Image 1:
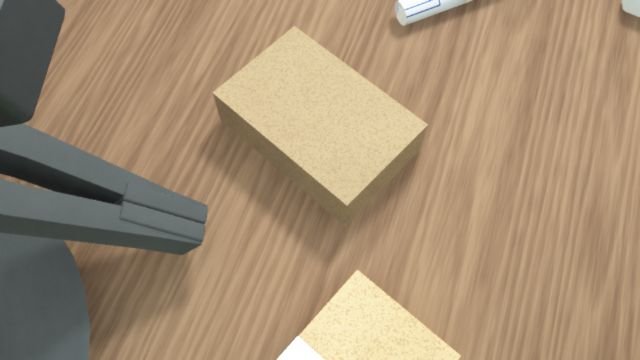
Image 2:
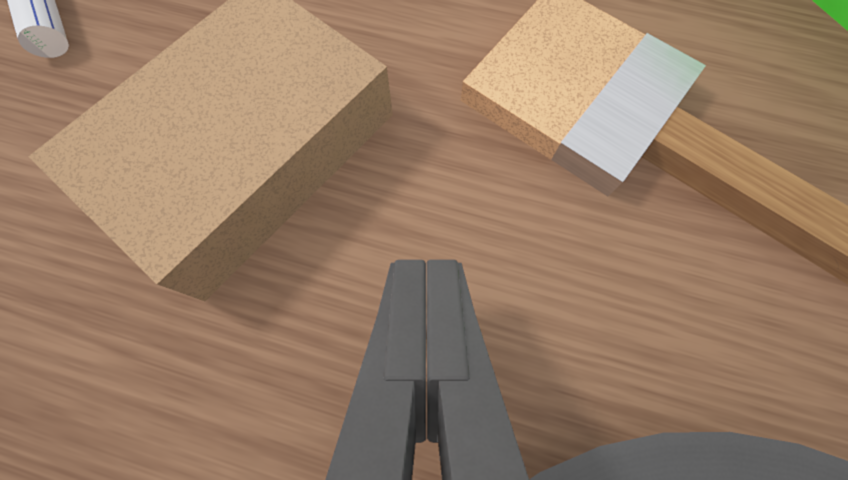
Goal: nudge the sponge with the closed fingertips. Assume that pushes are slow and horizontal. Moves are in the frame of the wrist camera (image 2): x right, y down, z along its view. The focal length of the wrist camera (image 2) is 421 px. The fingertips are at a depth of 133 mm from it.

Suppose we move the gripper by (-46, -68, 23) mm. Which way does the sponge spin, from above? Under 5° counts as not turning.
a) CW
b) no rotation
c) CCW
c

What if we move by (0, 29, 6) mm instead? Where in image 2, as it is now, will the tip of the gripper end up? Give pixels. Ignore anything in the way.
(426, 377)

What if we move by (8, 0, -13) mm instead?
(456, 296)

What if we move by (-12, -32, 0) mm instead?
(388, 189)
